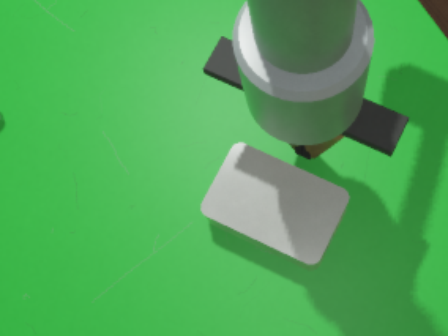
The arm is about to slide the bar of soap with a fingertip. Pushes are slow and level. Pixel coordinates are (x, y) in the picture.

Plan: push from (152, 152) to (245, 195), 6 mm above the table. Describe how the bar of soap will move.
It slides along with almost no turn.
